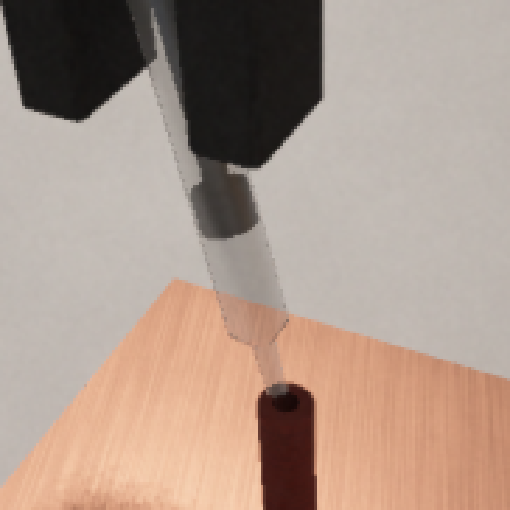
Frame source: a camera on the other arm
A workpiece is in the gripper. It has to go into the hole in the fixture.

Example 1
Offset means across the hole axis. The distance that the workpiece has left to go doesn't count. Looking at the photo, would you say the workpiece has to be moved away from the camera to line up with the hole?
Yes

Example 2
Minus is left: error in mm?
-1 mm

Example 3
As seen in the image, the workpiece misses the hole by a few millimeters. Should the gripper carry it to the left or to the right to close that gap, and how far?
To the right, 1 mm

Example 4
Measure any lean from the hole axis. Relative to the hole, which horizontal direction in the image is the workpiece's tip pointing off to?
Right

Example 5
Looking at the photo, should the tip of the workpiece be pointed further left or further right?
It should be pointed further left.

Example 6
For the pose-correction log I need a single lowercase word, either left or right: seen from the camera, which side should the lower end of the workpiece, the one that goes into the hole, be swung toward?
left

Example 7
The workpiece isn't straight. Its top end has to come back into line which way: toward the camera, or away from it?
toward

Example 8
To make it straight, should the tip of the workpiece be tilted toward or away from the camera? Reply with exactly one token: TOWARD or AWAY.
AWAY

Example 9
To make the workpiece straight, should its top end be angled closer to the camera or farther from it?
It should be angled closer to the camera.
